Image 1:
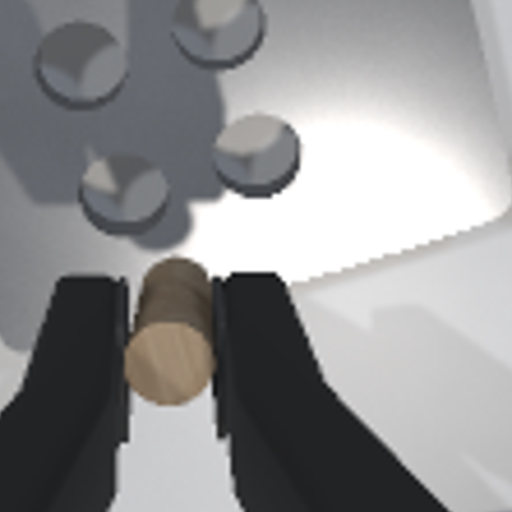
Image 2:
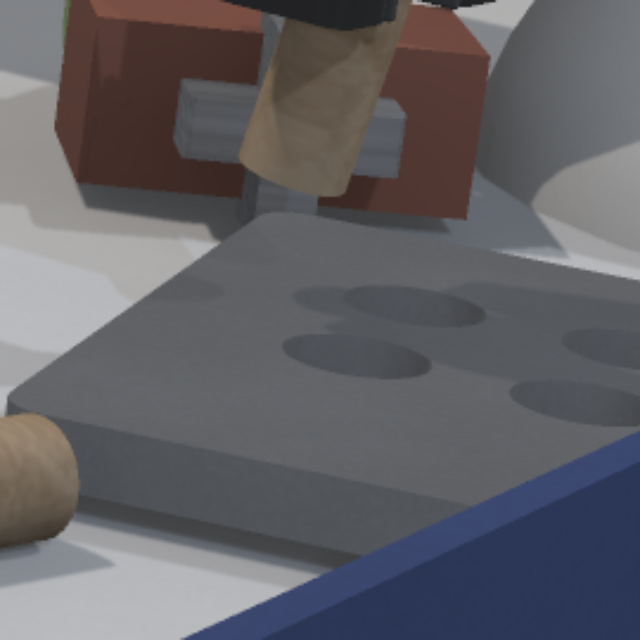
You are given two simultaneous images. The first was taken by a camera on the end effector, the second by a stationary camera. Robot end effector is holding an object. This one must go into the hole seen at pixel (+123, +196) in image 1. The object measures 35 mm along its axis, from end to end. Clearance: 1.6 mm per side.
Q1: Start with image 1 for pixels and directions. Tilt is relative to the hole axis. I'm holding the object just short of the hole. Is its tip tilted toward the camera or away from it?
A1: Away from the camera.
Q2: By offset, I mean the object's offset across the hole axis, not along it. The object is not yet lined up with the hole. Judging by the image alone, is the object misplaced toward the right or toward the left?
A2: Toward the right
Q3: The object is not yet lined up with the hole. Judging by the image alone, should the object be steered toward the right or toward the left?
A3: Toward the left
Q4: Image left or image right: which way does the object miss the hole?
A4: Image right
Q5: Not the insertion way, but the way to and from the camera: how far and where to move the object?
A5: 11.0 mm closer to the camera
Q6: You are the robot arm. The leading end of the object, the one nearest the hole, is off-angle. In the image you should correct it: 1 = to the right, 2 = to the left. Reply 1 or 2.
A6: 2
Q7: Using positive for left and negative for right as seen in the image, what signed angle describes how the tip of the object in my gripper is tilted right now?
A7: -3°
